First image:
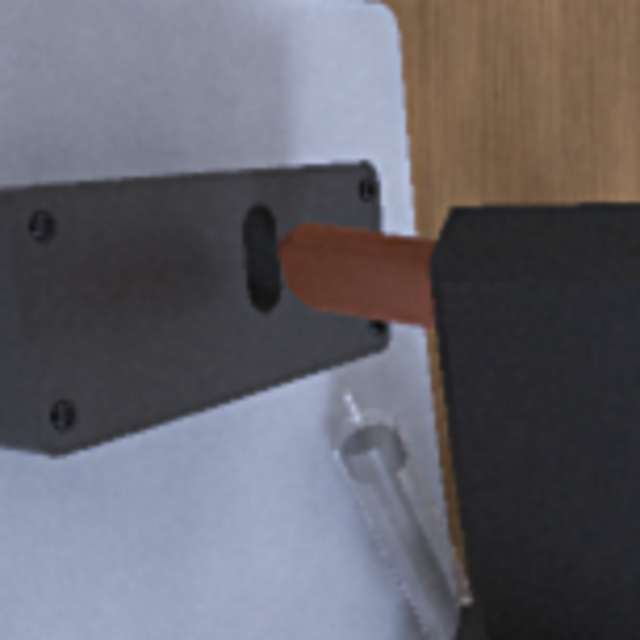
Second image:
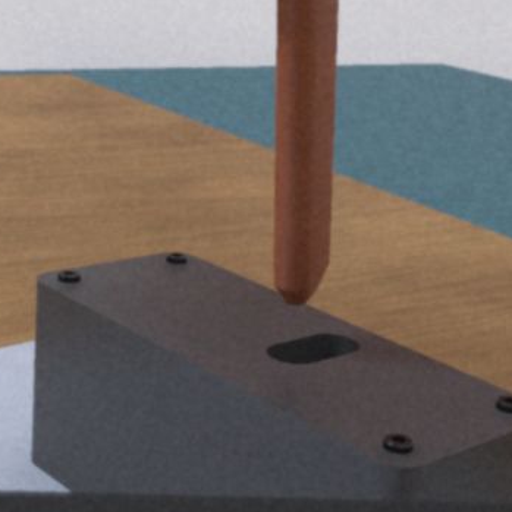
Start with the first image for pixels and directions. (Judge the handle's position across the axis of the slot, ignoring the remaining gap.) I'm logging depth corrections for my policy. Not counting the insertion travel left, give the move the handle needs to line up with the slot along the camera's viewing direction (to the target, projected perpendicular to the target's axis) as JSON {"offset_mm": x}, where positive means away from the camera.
{"offset_mm": 3.7}
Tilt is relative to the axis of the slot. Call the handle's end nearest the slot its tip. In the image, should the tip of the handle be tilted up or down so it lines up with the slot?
down
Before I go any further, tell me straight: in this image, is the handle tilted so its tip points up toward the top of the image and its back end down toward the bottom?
Yes
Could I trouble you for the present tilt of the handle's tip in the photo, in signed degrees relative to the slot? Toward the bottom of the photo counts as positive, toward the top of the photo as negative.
-8°
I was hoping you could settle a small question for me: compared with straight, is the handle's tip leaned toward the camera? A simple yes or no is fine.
Yes
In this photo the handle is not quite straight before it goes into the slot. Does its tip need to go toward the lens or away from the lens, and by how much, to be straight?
Away from the lens, 2°
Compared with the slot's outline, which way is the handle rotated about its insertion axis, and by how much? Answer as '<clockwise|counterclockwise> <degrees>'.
counterclockwise 27
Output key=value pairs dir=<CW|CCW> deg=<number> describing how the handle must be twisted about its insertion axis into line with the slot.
dir=CW deg=27
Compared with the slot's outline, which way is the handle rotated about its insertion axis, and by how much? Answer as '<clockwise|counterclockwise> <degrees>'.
counterclockwise 27
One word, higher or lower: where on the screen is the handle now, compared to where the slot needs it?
lower
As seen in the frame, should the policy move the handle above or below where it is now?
Above
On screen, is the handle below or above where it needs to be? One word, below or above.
below
